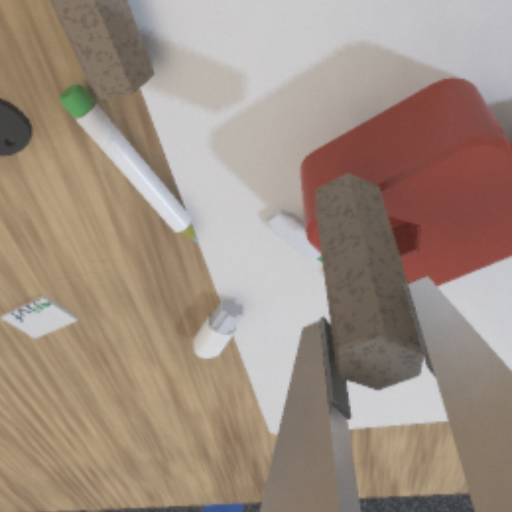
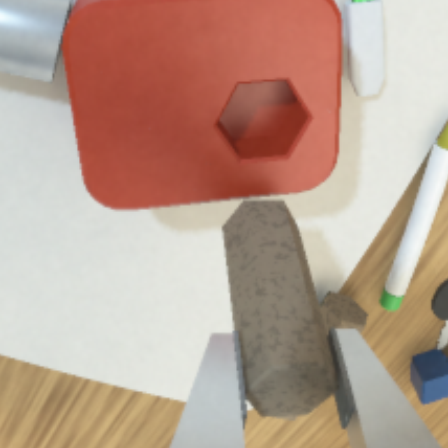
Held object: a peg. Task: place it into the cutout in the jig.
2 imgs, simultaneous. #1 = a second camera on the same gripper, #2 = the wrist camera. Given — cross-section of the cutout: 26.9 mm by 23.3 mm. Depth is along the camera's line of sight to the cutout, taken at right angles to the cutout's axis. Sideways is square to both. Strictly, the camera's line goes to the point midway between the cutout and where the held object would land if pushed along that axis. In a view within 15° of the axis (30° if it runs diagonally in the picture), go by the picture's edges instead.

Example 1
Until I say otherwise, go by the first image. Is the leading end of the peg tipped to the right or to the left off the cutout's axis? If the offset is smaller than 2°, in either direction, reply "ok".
ok
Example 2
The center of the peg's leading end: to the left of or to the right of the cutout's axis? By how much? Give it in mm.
Left, 10.0 mm
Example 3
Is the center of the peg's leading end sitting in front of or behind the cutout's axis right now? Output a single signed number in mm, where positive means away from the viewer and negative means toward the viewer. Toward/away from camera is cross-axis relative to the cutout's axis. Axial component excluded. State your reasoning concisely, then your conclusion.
The first image: leading end at (346, 200), cutout at (385, 242)
The second image: leading end at (260, 225), cutout at (263, 122)
Let g be the gap along the axis, d the offset away from the first image's camera, and s the offset to the right in the first image
s ≈ -10.0 mm
In the first image it looks -15.8 mm out along the axis: 0.77 g + 0.63 d + 0.02 s = -15.8
In the second image it looks 27.0 mm out along the axis: 0.44 g - 0.62 d - 0.65 s = 27.0
Solving: g = 4.3 mm, d = -30.0 mm
Answer: -30.0
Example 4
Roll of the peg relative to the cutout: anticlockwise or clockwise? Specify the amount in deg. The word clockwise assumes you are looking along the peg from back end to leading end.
Clockwise, 5°
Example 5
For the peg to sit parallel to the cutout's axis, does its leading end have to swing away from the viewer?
No
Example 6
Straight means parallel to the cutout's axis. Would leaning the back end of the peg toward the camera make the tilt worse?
Yes
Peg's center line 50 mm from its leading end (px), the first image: (372, 323)
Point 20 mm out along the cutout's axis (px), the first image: (396, 287)
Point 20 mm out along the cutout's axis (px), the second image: (279, 153)
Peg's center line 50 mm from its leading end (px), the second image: (284, 354)
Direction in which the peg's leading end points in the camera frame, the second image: [0.00, -0.56, 0.83]
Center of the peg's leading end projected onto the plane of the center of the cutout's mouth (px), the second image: (257, 217)
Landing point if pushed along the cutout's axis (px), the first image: (345, 190)
